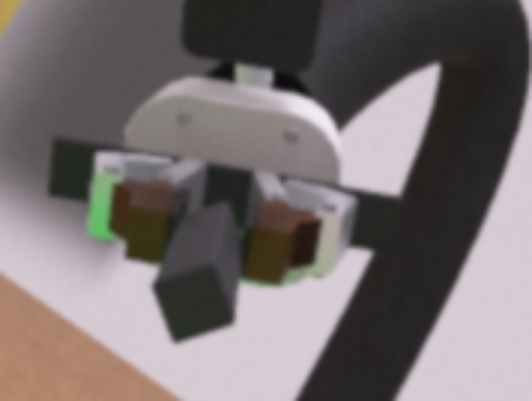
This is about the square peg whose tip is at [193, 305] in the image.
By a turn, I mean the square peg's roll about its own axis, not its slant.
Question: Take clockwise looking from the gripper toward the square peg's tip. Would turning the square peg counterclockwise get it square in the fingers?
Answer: Yes
